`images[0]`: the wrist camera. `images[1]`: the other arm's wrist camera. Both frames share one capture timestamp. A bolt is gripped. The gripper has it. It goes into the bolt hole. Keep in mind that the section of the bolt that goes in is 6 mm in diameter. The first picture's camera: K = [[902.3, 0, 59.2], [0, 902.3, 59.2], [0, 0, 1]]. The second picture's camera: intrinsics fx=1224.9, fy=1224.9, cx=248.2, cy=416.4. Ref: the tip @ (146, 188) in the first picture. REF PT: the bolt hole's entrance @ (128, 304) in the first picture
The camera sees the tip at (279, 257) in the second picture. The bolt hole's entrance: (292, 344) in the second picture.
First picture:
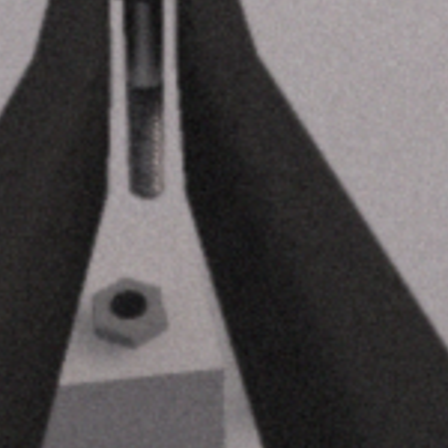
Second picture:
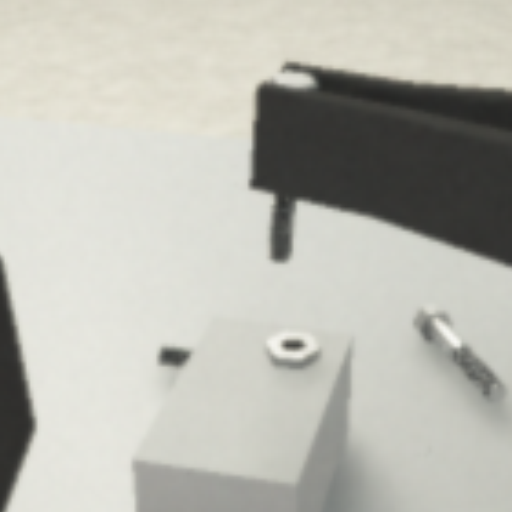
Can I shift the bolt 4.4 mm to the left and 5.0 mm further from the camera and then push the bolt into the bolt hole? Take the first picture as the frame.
No. That move goes the wrong way. Tilt the bolt's top 3 deg further from the camera, pivoting on its tip. Shift the bolt 4.4 mm to the left and 5.0 mm nearer to the camera. Then slide it straight in.
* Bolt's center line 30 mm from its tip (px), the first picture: (143, 30)
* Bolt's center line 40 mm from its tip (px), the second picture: (292, 92)
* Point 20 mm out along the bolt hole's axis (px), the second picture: (293, 271)
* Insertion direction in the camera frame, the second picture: [0.01, 0.82, 0.57]
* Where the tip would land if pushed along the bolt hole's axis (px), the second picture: (278, 332)
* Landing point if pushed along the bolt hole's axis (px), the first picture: (153, 281)
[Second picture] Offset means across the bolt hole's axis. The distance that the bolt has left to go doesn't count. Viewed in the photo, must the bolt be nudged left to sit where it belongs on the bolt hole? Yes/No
No
